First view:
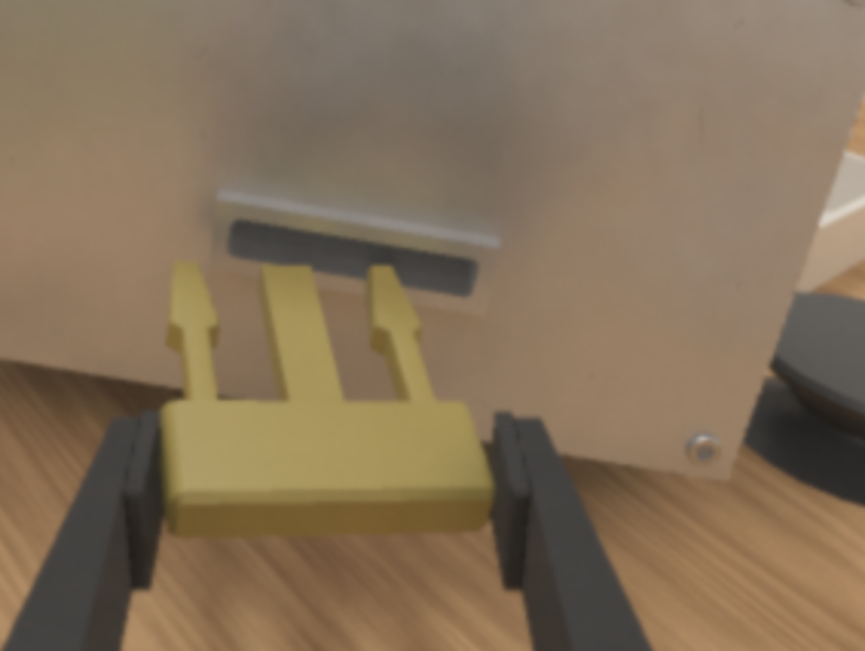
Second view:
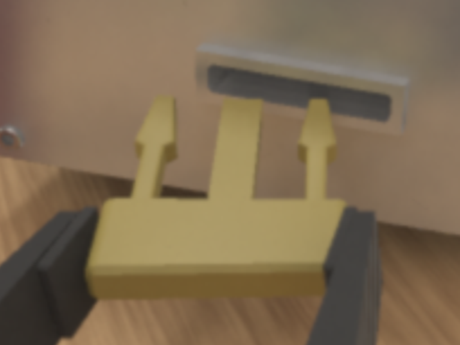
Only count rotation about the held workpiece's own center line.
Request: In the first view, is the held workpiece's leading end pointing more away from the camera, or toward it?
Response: away

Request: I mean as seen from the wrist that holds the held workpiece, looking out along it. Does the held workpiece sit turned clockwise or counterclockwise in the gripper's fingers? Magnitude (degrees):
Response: clockwise, 9.2 degrees

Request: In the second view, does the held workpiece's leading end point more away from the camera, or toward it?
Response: away
